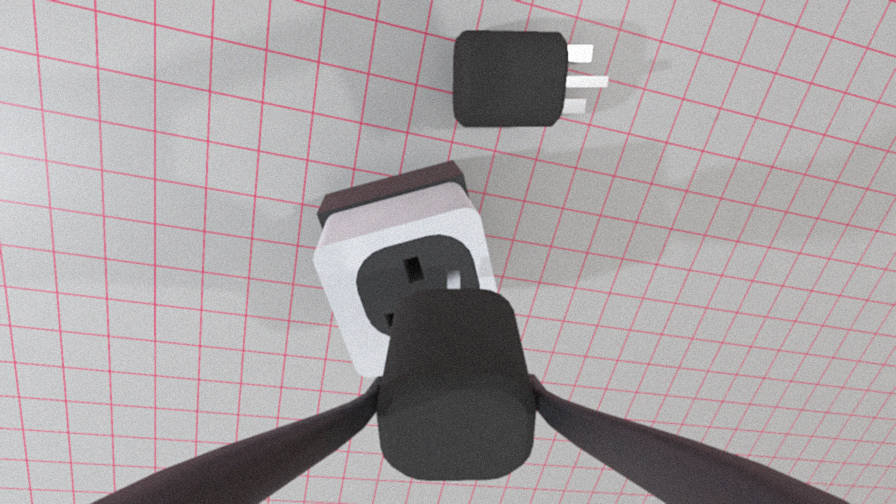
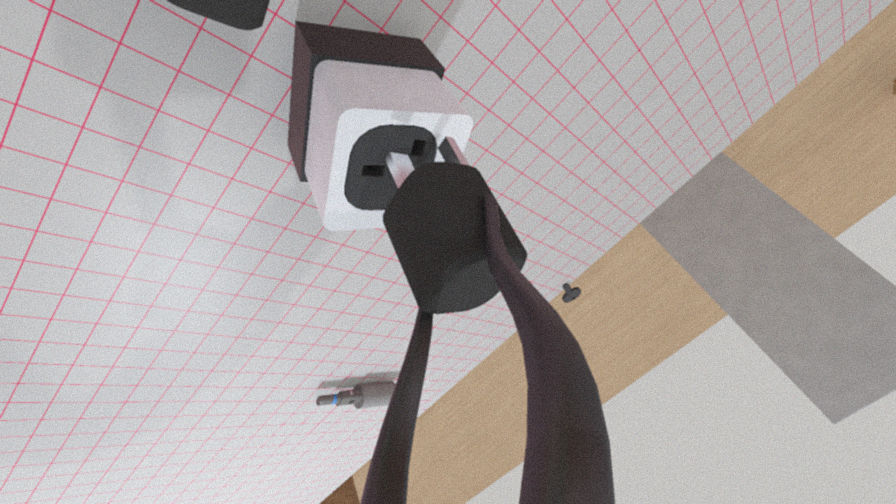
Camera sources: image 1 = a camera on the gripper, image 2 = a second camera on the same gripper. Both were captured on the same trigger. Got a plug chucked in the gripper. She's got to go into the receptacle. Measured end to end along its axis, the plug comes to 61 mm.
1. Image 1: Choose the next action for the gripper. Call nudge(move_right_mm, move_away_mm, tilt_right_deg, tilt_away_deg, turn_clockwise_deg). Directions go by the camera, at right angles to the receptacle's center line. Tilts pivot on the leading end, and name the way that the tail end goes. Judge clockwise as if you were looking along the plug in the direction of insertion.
nudge(-11.0, -3.4, 8, -3, -12)
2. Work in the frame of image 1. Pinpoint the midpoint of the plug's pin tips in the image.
[454, 298]
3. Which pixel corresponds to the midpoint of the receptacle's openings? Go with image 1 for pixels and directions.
[419, 288]
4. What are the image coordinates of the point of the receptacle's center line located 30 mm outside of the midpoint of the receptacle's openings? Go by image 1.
[426, 332]
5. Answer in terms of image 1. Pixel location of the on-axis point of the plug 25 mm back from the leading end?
[454, 343]
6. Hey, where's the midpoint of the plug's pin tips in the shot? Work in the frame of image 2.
[412, 159]
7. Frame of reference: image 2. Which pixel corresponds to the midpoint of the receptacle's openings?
[391, 170]
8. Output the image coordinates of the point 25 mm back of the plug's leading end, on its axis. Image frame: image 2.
[435, 206]
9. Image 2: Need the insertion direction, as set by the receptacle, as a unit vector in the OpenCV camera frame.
[-0.40, -0.70, 0.59]
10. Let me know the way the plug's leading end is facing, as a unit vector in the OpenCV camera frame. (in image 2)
[-0.39, -0.79, 0.47]
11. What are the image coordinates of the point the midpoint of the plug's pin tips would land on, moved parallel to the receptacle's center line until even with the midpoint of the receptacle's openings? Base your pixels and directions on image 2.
[405, 148]
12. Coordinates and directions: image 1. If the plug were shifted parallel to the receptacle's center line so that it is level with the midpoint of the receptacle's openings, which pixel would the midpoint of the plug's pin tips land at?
[451, 289]
